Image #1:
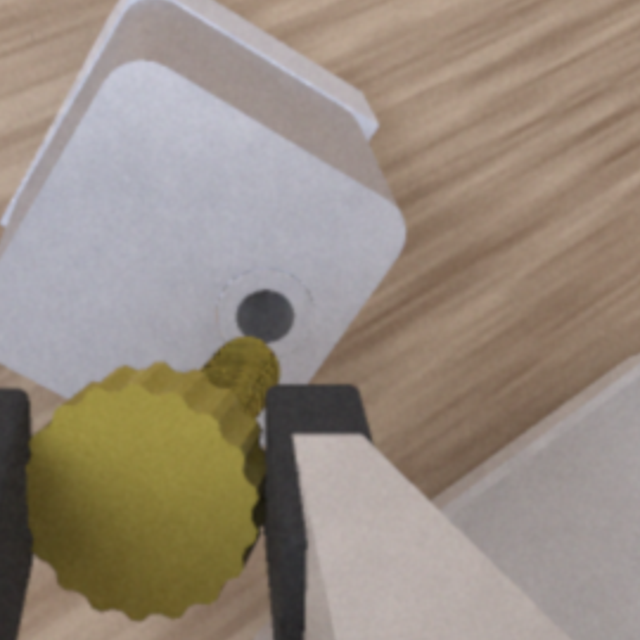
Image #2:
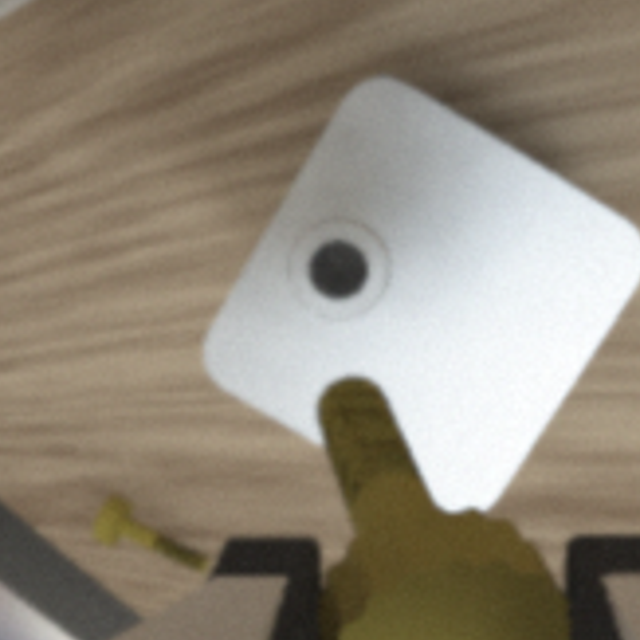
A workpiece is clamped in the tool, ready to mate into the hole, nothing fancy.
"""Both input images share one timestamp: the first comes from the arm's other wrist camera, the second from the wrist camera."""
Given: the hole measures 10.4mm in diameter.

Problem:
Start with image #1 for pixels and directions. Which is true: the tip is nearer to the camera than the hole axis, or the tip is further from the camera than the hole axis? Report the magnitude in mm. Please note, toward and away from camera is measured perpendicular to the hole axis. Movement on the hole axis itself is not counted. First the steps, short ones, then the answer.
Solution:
Tip at (246, 370), hole at (265, 316)
Gap along the axis ≈ 46.1 mm
Pushed straight in, it lands at (236, 252)
Its miss has a component of 67.0 px nearer to the camera
Scale that way ≈ 5.34 px/mm
Offset = 67.0 / 5.34 = 12.5 mm
Final answer: Nearer, 12.5 mm
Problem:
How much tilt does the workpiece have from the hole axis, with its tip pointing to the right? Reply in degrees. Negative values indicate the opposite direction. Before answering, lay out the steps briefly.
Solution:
Tip at (246, 370)
50 mm back along its center line: (149, 488)
If it were straight, that would be at (265, 586)
The difference has a component of 103.3 px to the left
At about 9.92 px/mm, that's 103.3 / 9.92 = 10.4 mm
Its back end leans asin(10.4 / 50) = 12° that way, so its tip points to the right
Final answer: 12
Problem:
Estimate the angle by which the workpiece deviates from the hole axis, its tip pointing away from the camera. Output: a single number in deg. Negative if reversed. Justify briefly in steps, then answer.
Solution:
Tip at (246, 370)
50 mm back along its center line: (149, 488)
If it were straight, that would be at (265, 586)
The difference has a component of 96.3 px nearer to the camera
At about 8.43 px/mm, that's 96.3 / 8.43 = 11.4 mm
Its back end leans asin(11.4 / 50) = 13° that way, so its tip points further from the camera
Final answer: 13
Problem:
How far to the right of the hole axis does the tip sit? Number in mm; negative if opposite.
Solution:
-3.7
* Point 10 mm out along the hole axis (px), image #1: (268, 340)
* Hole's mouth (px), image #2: (338, 270)
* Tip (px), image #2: (351, 407)
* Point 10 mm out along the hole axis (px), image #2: (333, 278)
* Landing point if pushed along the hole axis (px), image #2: (369, 340)
